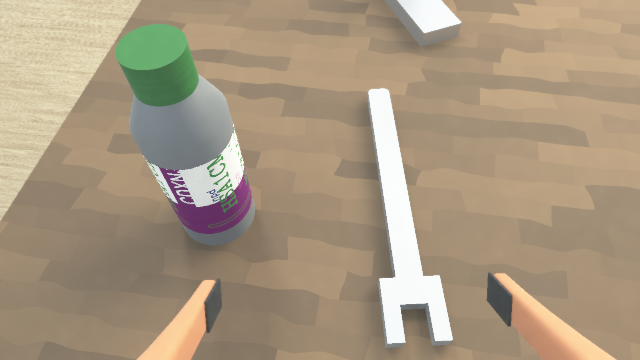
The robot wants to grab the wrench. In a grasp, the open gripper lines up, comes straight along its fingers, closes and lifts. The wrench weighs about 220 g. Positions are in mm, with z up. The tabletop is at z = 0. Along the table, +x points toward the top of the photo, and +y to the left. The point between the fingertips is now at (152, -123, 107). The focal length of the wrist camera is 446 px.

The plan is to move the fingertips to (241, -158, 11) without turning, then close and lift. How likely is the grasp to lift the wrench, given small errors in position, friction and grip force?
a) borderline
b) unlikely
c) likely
a
